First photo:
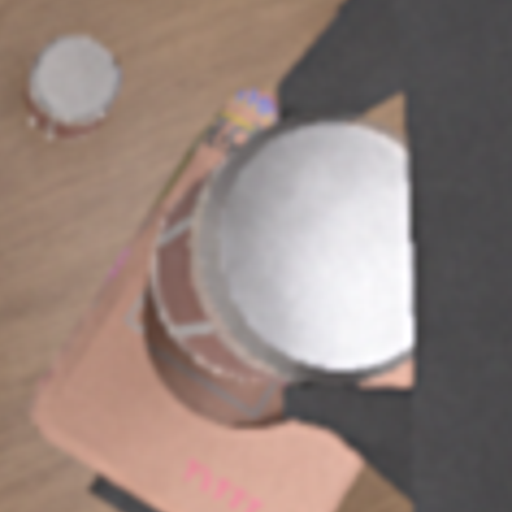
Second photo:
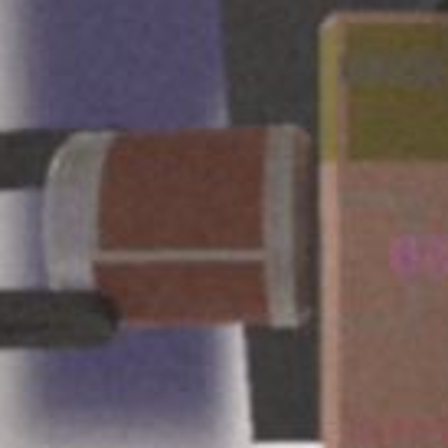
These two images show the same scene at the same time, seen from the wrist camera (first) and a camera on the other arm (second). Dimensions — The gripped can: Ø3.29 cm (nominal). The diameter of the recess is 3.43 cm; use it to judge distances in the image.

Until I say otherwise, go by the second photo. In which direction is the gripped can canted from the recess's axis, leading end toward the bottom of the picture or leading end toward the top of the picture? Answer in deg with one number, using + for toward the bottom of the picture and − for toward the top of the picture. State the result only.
0
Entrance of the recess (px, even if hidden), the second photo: (327, 258)
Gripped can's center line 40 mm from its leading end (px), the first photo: (337, 246)
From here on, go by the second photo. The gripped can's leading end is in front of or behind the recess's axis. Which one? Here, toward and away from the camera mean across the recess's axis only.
Behind
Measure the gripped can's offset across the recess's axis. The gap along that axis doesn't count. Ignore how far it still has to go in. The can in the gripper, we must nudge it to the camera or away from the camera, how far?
To the camera, 4.3 mm.
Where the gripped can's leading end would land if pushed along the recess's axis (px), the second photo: (327, 224)
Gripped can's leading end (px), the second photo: (310, 225)
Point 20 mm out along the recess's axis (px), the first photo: (286, 313)
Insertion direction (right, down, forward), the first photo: [-0.15, 0.04, 0.99]
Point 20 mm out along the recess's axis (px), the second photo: (204, 259)
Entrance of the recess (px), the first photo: (252, 318)
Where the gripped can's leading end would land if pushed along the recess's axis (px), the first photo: (252, 273)
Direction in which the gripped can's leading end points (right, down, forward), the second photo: [1.00, 0.00, -0.08]
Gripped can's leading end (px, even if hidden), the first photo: (256, 272)
